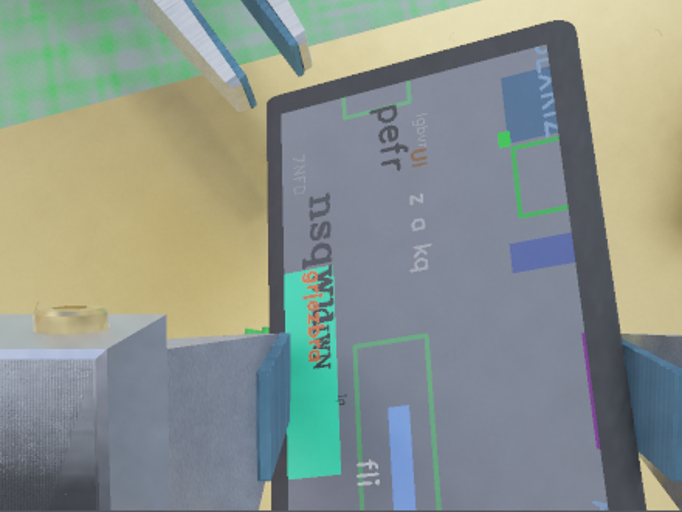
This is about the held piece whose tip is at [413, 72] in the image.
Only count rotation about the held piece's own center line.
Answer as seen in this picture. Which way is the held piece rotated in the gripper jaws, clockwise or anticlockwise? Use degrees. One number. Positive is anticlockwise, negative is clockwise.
23
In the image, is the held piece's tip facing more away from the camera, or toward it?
Away
